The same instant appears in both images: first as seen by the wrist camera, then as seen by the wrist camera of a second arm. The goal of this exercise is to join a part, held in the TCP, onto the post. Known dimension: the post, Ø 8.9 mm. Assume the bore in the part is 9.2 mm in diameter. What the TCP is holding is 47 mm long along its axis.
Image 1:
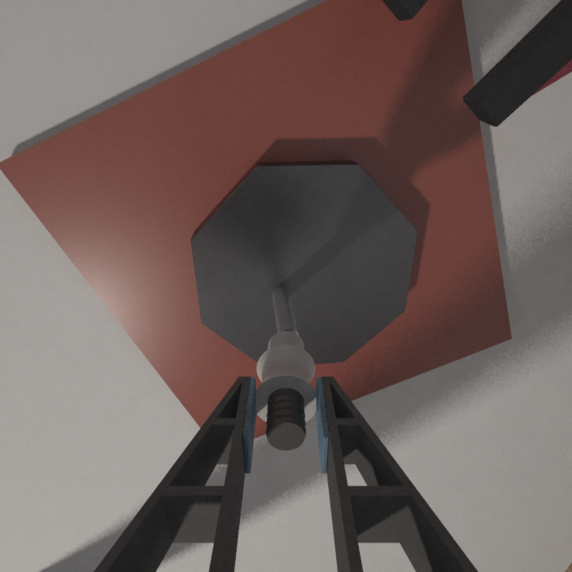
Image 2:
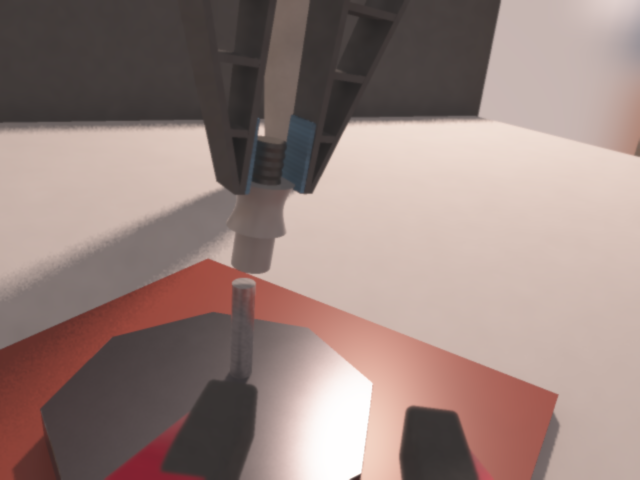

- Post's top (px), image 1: [288, 337]
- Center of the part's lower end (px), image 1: [285, 345]
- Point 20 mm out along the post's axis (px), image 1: [294, 367]
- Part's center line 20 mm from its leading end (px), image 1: [285, 377]
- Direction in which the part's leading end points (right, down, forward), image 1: [0.00, -0.42, 0.91]
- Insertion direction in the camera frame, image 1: [-0.10, -0.44, 0.89]
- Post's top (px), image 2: [243, 283]
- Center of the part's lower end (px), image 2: [250, 265]
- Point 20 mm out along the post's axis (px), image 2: [245, 234]
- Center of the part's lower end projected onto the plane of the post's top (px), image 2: [250, 283]
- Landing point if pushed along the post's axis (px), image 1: [284, 335]
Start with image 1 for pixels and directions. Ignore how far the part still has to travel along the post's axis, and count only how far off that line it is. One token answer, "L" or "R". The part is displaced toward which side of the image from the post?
L
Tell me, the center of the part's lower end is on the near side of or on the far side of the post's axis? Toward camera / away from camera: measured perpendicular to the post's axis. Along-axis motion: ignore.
Near side
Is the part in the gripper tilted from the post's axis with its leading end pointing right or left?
Right
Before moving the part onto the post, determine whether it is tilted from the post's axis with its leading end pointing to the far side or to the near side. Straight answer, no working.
Far side
